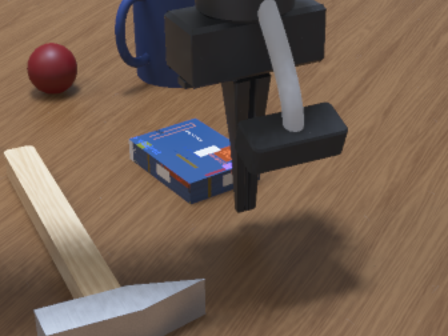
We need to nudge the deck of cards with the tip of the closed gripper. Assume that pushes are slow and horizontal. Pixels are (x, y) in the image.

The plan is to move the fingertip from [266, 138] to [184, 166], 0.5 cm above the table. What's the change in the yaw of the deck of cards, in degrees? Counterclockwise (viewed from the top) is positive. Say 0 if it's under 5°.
0

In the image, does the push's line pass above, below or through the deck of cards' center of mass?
Through it

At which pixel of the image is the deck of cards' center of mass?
[193, 159]

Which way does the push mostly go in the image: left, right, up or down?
left
